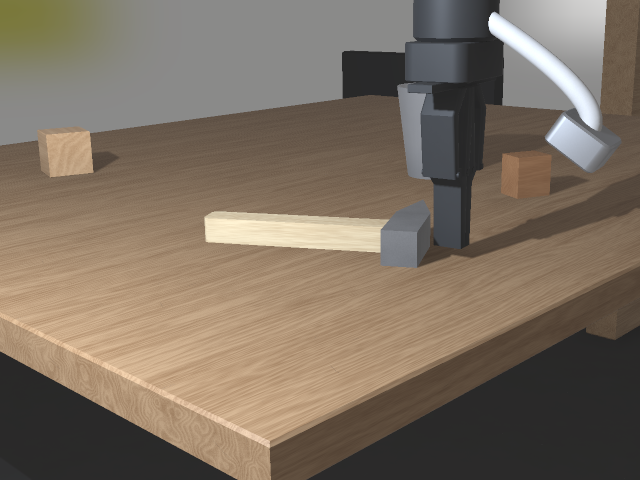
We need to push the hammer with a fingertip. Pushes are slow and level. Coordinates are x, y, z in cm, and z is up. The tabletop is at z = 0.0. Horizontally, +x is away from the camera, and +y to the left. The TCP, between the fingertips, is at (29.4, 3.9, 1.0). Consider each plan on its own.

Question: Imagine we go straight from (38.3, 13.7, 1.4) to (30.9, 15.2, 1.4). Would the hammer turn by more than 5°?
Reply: Yes.

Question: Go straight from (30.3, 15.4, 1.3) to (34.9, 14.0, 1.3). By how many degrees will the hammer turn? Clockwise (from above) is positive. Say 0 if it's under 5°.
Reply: 22

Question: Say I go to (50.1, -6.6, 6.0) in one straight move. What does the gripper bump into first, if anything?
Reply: Nothing

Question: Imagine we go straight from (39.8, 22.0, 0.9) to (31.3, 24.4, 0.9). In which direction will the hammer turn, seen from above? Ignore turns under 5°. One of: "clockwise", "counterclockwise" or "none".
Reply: counterclockwise

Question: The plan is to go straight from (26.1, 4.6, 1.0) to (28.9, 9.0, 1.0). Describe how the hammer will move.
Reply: It slides, and turns clockwise by about 35° (seen from above).

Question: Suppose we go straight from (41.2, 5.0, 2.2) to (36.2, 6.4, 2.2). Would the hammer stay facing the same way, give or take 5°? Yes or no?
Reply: Yes
